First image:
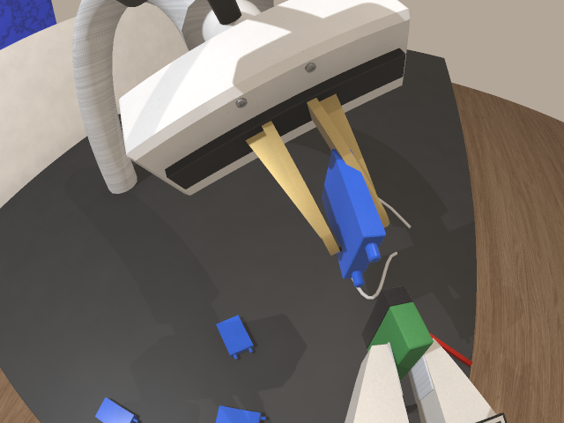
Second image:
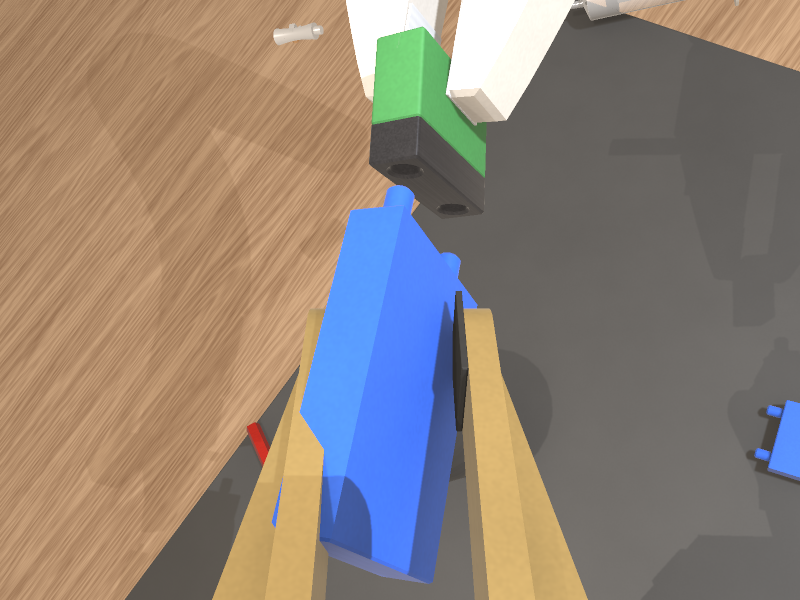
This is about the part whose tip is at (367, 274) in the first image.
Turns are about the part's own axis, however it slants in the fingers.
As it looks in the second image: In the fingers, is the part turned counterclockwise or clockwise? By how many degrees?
counterclockwise, 24.9 deg
